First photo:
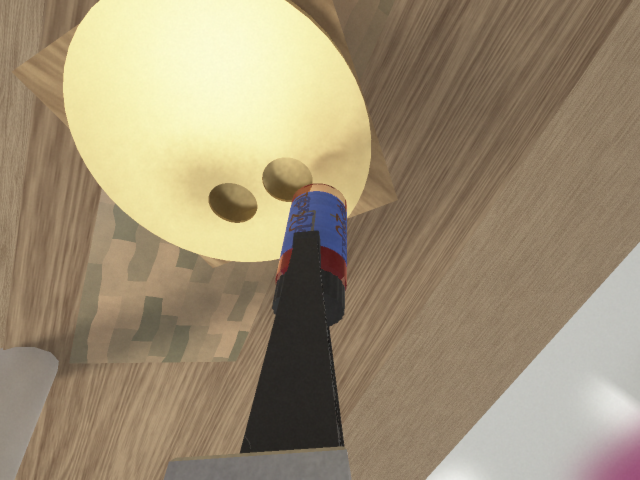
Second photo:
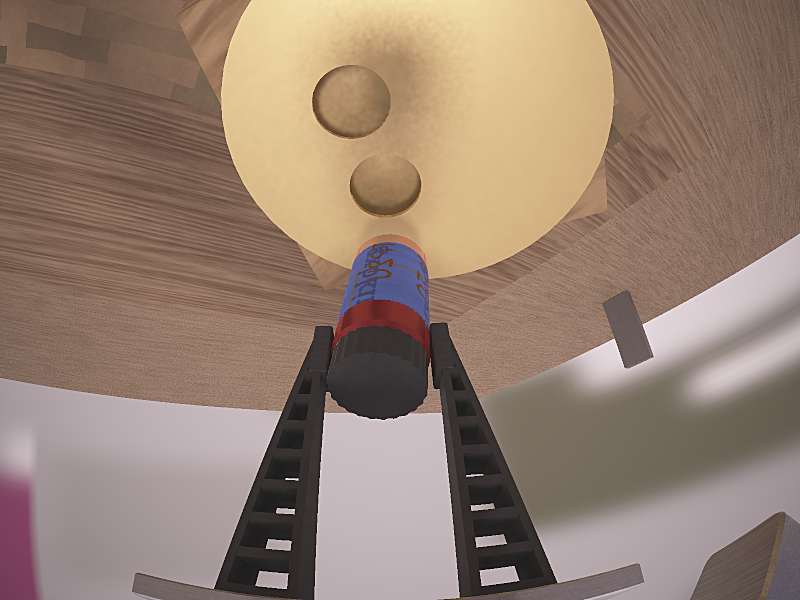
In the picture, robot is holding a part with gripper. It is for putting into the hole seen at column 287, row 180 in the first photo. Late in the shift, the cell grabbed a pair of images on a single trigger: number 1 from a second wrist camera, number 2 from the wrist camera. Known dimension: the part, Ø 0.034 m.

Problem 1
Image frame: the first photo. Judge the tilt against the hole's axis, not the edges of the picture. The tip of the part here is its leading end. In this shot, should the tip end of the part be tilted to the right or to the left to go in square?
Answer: It should be tilted to the left.
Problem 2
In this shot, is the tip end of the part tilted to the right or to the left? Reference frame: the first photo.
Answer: It's tilted to the right.
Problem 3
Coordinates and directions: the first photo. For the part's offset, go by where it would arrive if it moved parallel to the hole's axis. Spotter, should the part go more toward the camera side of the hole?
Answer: No
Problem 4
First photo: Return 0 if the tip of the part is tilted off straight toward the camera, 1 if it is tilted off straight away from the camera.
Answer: 0
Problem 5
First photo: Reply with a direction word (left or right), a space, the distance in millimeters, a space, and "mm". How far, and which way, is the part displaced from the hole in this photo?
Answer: right 21.7 mm
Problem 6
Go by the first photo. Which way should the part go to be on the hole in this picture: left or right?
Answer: left
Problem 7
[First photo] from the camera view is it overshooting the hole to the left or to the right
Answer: to the right
